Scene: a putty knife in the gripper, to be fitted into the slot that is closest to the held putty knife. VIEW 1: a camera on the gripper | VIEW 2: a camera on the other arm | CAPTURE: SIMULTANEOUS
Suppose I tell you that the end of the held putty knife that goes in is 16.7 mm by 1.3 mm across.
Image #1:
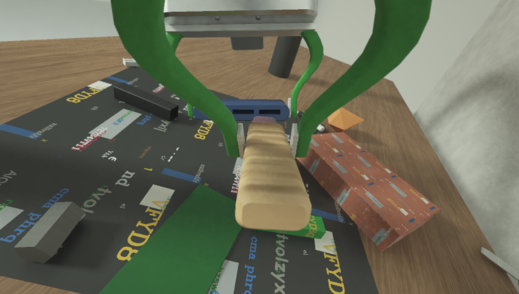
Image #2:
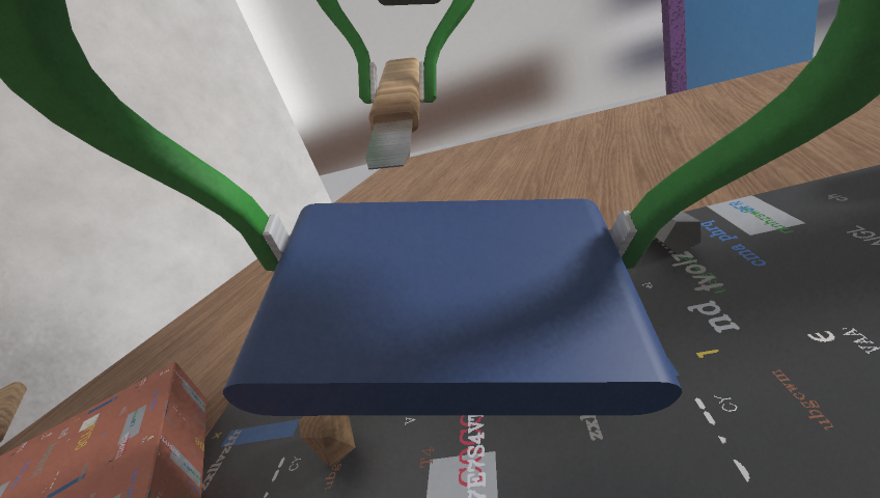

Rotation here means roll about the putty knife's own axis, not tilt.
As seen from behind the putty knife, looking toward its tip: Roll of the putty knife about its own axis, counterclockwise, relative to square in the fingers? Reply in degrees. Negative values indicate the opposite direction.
-5
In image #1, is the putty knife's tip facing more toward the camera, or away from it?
away
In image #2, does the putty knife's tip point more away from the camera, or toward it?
toward
